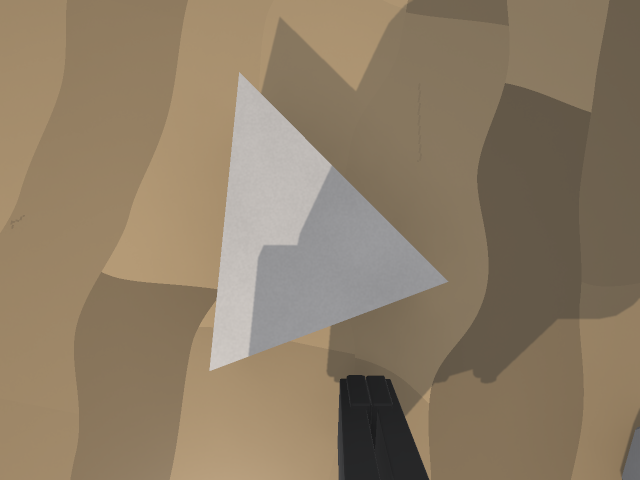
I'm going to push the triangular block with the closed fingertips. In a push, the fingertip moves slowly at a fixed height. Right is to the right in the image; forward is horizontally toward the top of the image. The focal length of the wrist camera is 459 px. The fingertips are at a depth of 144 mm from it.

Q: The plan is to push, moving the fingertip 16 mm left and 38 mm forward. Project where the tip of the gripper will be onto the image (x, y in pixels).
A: (312, 291)

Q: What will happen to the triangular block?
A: It slides along with almost no turn.
